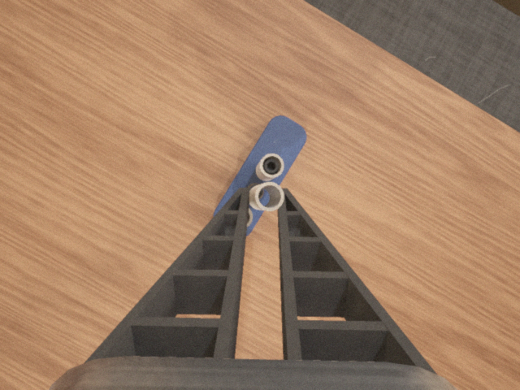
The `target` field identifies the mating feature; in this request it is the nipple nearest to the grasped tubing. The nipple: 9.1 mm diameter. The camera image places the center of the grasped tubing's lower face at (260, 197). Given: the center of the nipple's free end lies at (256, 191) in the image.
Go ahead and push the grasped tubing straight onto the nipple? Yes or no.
No. Swing the grasped tubing's tail end 3.1 degrees to the left, pivoting on its leading end. Shift the grasped tubing 1.6 mm to the left and 3.2 mm toward the top of the picture. Then push it straight on.

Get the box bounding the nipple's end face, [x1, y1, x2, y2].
[249, 184, 263, 198]

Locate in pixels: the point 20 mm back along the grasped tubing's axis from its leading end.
(266, 196)

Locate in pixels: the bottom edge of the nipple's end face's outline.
(256, 198)

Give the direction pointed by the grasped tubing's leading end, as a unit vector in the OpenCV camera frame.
[-0.12, 0.03, 0.99]

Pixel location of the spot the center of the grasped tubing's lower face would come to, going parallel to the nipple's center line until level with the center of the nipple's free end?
(259, 197)

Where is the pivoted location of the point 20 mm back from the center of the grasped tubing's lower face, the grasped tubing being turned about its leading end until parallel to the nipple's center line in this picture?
(263, 196)

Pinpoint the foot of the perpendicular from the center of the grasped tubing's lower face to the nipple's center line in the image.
(256, 191)

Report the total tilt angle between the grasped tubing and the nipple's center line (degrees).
3.1 degrees
